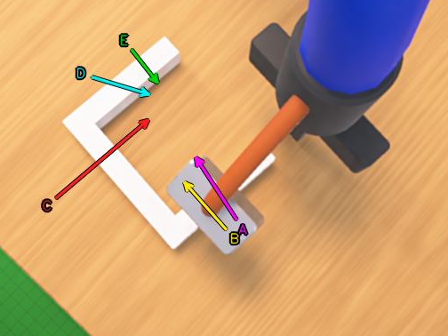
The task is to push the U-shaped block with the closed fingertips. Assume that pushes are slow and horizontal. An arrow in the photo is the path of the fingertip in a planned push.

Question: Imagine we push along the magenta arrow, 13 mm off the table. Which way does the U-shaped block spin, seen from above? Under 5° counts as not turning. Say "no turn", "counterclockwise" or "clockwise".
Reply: counterclockwise
